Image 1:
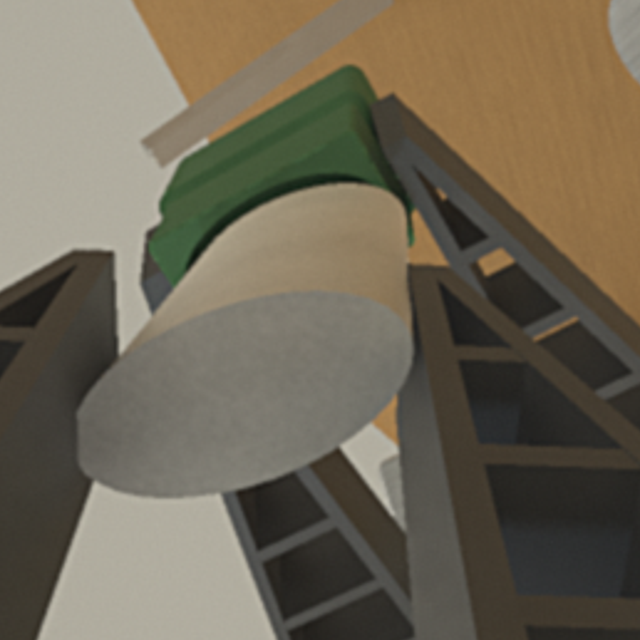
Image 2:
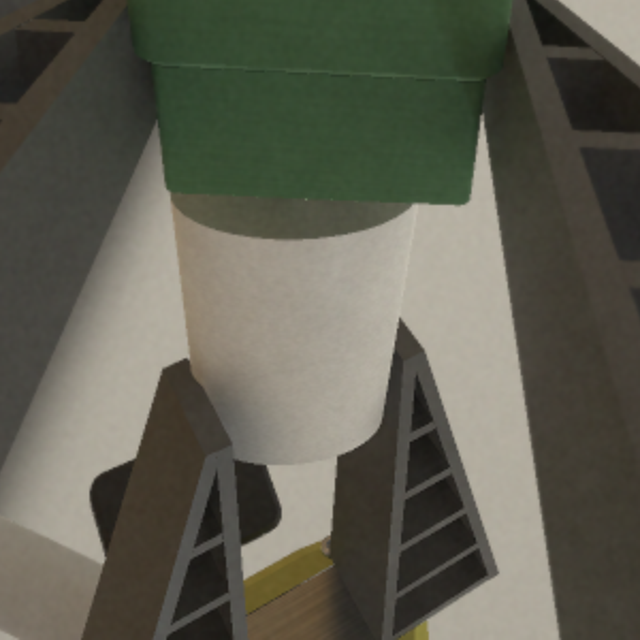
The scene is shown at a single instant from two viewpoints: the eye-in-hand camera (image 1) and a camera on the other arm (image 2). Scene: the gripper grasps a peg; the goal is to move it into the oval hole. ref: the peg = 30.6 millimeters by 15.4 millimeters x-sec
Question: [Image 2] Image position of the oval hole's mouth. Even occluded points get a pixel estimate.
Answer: [324, 146]

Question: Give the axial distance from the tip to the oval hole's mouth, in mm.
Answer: 7 mm

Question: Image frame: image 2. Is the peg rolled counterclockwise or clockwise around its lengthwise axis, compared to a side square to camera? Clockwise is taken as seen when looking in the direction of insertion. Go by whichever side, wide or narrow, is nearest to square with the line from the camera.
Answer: Clockwise

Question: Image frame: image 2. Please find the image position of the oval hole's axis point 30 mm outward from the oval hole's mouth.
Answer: [322, 311]

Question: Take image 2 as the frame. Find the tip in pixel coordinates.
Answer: [297, 187]

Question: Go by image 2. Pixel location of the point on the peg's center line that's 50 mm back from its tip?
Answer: [292, 383]

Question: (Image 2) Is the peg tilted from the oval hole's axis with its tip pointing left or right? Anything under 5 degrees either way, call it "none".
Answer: none

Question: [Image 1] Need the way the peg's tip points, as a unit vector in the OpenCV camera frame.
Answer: [0.04, -0.31, 0.95]

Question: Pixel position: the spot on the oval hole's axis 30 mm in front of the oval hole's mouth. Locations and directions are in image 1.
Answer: [267, 328]

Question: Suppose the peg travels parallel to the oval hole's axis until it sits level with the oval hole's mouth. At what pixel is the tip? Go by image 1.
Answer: [301, 235]

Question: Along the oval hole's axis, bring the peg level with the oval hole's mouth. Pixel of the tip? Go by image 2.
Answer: [297, 146]

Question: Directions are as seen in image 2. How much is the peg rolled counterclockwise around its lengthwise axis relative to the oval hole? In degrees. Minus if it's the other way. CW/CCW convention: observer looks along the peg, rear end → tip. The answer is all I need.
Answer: -7

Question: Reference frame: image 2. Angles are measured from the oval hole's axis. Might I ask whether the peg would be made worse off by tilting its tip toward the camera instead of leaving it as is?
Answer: Yes

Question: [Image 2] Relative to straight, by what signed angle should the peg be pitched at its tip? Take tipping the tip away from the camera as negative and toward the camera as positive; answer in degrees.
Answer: -8°

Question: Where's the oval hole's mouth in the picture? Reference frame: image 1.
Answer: [281, 244]

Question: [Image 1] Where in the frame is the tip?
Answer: [299, 251]

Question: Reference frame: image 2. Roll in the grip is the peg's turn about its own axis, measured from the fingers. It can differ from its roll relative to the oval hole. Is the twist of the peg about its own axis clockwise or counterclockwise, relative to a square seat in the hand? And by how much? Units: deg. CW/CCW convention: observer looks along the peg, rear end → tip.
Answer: Counterclockwise, 25 degrees
